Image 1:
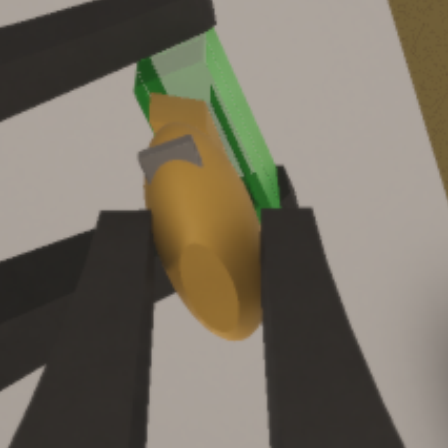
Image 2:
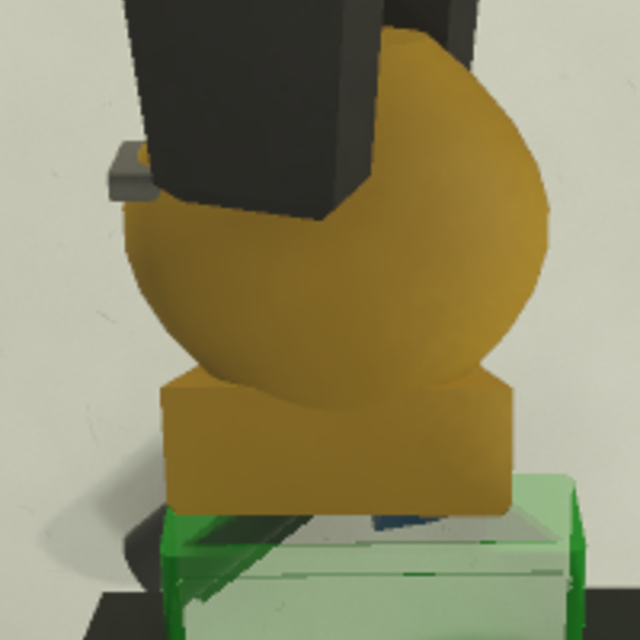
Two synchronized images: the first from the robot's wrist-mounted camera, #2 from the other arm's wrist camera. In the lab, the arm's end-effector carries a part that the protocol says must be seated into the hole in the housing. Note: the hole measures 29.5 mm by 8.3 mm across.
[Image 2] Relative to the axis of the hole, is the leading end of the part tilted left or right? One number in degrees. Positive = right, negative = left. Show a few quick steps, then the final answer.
Leading end at [341, 494]
20 mm back along its center line: [336, 270]
If it were straight, that would be at [336, 272]
The difference has a component of 0.1 px left
At about 12.78 px/mm, that's 0.1 / 12.78 = 0.0 mm
Its tail end leans asin(0.0 / 20) = 0° that way
=> 0
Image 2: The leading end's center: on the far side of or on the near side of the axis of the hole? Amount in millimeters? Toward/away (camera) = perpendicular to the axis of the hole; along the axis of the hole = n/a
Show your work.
Image 2: leading end at [341, 494], hole at [372, 513]
Image 1: leading end at [204, 156], hole at [210, 163]
Let g be the gap along the axis, d the offset away from image 2's camera, and s the offset to the right in image 2
s ≈ -2.6 mm
In image 2 it looks 1.6 mm out along the axis: 0.86 g + 0.51 d = 1.6
In image 1 it looks -0.9 mm across the axis (right is positive): 0.92 d + 0.39 s = -0.9
Solving: g = 1.8 mm, d = 0.1 mm
=> 0.1 mm to the far side
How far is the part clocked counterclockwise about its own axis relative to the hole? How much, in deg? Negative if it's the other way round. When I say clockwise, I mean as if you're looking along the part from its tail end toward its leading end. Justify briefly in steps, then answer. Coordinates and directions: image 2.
Across its leading end, its midline runs from [186, 493] to [497, 495]
Matched to the hole, that would run from [185, 496] to [497, 492]
So it's rolled about 2° clockwise
=> -2
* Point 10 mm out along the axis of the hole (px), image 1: [210, 194]
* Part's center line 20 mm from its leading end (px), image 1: [206, 218]
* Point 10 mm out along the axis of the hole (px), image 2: [371, 406]
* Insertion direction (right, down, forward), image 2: [0.02, 0.90, 0.43]
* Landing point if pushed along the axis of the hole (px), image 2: [341, 513]
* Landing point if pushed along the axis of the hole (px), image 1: [204, 150]
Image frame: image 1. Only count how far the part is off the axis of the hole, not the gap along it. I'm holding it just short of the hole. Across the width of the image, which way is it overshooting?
To the left.
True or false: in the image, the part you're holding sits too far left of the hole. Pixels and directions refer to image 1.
True
